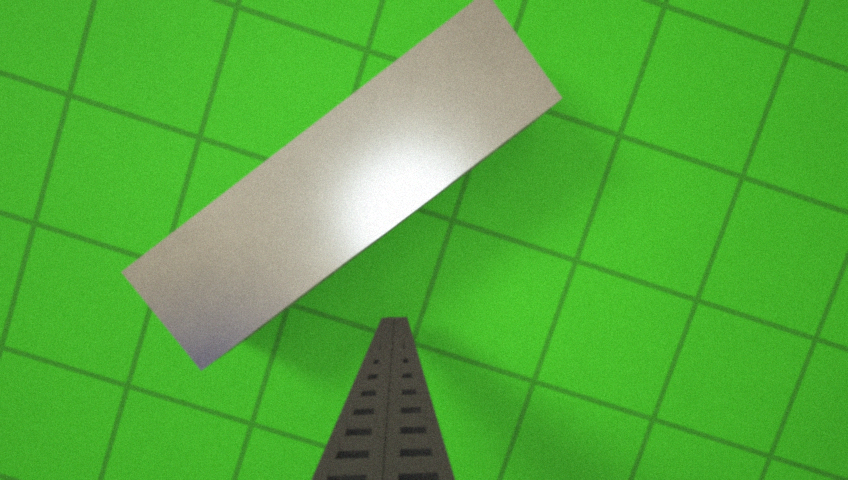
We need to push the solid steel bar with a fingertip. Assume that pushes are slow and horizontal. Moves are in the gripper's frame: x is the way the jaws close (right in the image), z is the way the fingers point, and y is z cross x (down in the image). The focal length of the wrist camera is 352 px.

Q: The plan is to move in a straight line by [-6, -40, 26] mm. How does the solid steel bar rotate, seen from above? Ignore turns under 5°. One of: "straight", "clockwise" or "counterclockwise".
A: counterclockwise
